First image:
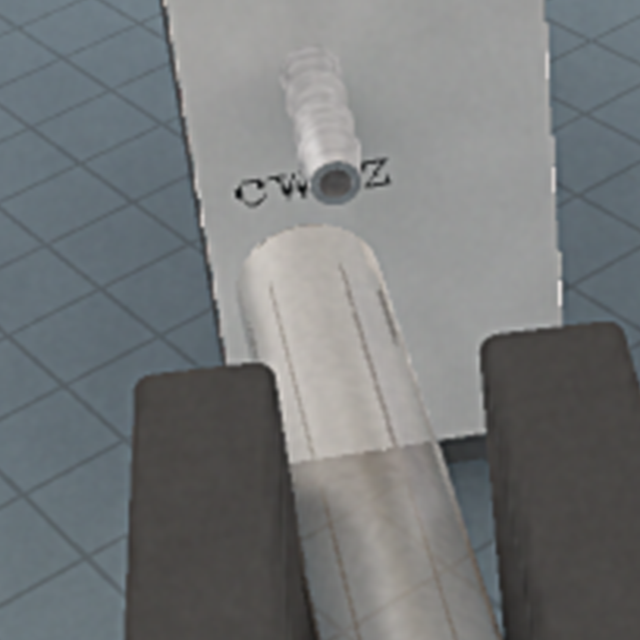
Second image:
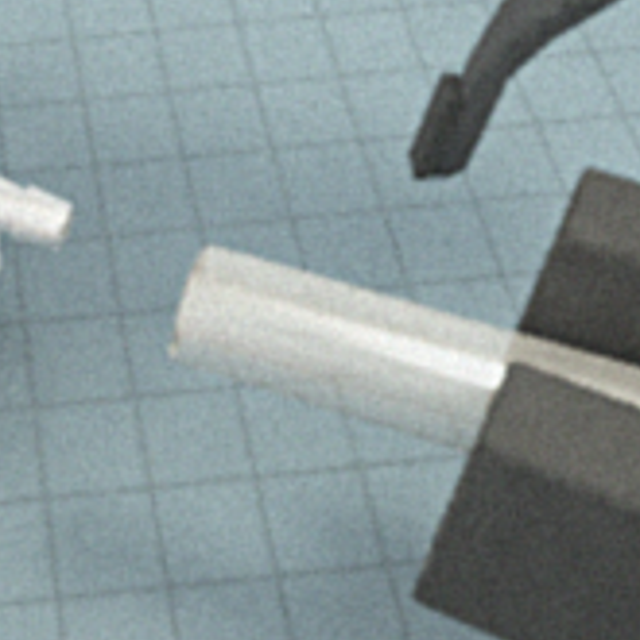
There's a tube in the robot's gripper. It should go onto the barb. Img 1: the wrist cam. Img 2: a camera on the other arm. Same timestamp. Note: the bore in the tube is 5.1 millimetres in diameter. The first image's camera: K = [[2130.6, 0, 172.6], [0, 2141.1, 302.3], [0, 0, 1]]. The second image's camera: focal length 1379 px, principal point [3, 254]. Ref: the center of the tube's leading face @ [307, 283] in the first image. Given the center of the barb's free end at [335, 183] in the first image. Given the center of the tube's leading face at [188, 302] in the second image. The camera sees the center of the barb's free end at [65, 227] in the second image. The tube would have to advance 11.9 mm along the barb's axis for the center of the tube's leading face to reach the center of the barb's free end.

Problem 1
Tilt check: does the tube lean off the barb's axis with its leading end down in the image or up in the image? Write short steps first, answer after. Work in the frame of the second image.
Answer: Leading end at [188, 302]
20 mm back along its center line: [446, 379]
If it were straight, that would be at [443, 390]
The difference has a component of 11.0 px up in the image
At about 13.39 px/mm, that's 11.0 / 13.39 = 0.8 mm
Its rear end leans asin(0.8 / 20) = 2° that way, so its leading end points down in the image
So: Down

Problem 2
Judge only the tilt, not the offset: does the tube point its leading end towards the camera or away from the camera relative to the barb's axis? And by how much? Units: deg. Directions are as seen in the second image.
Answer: Towards, 1°

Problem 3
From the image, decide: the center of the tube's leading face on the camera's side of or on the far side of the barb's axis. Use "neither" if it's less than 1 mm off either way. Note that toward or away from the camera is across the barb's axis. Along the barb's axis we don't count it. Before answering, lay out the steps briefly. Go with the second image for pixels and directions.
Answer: The second image: leading end at [188, 302], barb at [65, 227]
The first image: leading end at [307, 283], barb at [335, 183]
Let g be the gap along the axis, d the offset away from the second image's camera, and s the offset downward in the second image
s ≈ 2.5 mm
In the second image it looks 11.0 mm out along the axis: 0.97 g + 0.24 d = 11.0
In the first image it looks 5.9 mm out along the axis: 0.54 g + 0.73 d + 0.41 s = 5.9
Solving: g = 11.9 mm, d = -2.1 mm
So: Camera's side

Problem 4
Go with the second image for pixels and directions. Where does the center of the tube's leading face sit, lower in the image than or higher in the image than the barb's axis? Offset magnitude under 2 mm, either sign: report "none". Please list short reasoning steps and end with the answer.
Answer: Leading end at [188, 302], barb at [65, 227]
Gap along the axis ≈ 11.9 mm
Pushed straight on, it lands at [49, 254]
Its miss has a component of 30.7 px down in the image
Scale that way ≈ 12.26 px/mm
Offset = 30.7 / 12.26 = 2.5 mm
So: Lower
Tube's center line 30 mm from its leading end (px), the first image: [394, 593]
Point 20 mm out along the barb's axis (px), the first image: [375, 354]
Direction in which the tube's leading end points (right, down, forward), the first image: [-0.10, -0.56, 0.82]
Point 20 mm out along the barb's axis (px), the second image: [301, 307]
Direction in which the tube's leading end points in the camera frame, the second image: [-0.93, -0.28, 0.25]
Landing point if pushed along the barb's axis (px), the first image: [288, 186]
